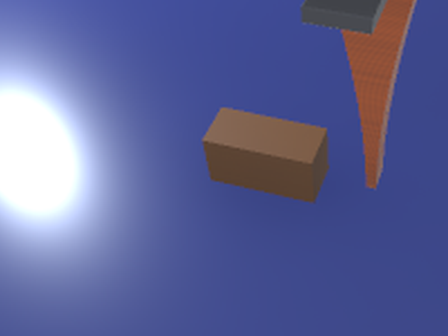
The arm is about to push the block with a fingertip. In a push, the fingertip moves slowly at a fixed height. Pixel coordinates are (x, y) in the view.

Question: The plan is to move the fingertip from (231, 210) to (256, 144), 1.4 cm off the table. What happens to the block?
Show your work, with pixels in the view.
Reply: In the view, it goes mostly up.
The center of mass is at (267, 154).
The push's line passes left of the center of mass.
Pushing up, left of the center of mass, turns it clockwise.
Answer: It slides, and turns clockwise by about 35° (seen from above).
